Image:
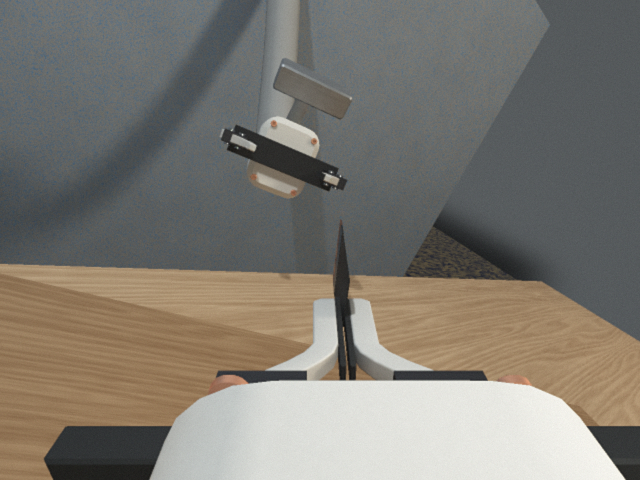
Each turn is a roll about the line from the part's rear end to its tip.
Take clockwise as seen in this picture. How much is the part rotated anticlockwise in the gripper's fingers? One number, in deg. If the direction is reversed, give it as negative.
-5.1
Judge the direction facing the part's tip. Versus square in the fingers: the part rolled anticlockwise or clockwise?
anticlockwise
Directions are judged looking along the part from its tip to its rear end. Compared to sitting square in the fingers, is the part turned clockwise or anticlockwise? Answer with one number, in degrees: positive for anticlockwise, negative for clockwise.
+5.1
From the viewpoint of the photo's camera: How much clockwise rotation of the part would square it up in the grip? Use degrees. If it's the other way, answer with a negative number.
-5.1
